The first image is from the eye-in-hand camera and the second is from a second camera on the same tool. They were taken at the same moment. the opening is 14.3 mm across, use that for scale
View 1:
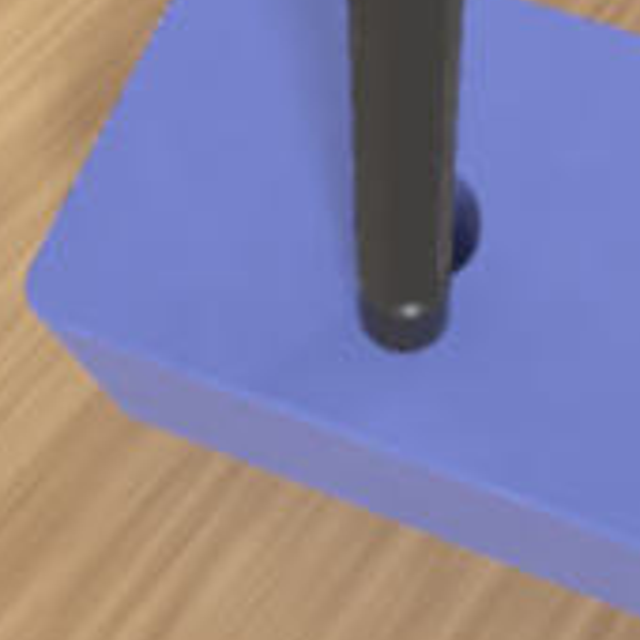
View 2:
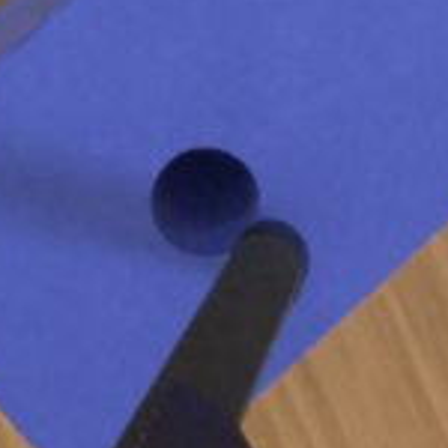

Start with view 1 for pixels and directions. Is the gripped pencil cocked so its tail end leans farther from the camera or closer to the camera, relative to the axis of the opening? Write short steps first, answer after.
If it were straight, the gripped pencil would be seen about 16° from end-on
It's seen about 31° from end-on
Its tail end leans 31 - 16 = 15° farther from the camera, so its leading end points closer to the camera
Answer: farther
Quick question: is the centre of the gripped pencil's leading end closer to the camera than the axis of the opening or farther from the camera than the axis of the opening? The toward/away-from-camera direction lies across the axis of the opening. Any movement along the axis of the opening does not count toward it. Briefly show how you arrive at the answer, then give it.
View 1: leading end at [403, 316], opening at [417, 222]
View 2: leading end at [274, 255], opening at [205, 202]
Let g be the gap along the axis, d the offset away from view 1's camera, and s the offset to the right in view 1
s ≈ -1.5 mm
In view 1 it looks -9.8 mm out along the axis: 0.34 g + 0.94 d + 0.01 s = -9.8
In view 2 it looks 6.9 mm out along the axis: 0.39 g - 0.49 d - 0.78 s = 6.9
Solving: g = 1.1 mm, d = -10.8 mm
Answer: closer
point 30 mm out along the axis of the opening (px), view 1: [419, 107]
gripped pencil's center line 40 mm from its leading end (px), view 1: [406, 58]
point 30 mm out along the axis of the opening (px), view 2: [213, 319]
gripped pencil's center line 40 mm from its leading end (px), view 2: [211, 379]
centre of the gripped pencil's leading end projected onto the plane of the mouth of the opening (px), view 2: [273, 251]
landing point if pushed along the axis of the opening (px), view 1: [403, 320]
